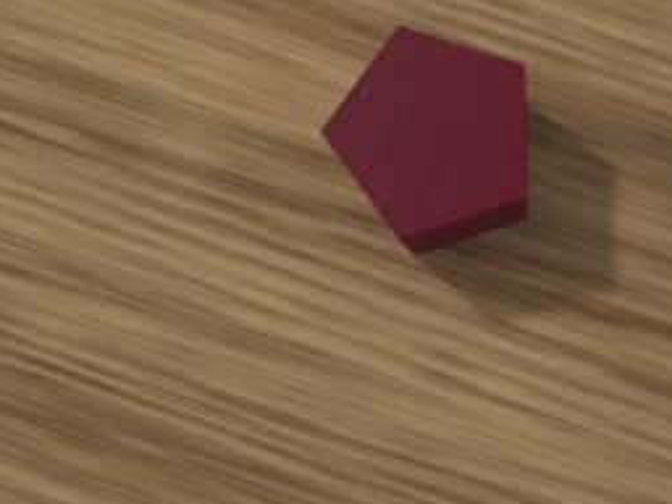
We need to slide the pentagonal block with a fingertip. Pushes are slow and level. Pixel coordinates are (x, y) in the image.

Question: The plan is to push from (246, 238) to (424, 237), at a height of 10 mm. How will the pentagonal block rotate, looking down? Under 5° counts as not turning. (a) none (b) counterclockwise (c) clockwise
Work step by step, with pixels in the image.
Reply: In the image, it goes mostly right.
The center of mass is at (439, 146).
The push's line passes below the center of mass.
Pushing right, below the center of mass, turns it counterclockwise.
Answer: b
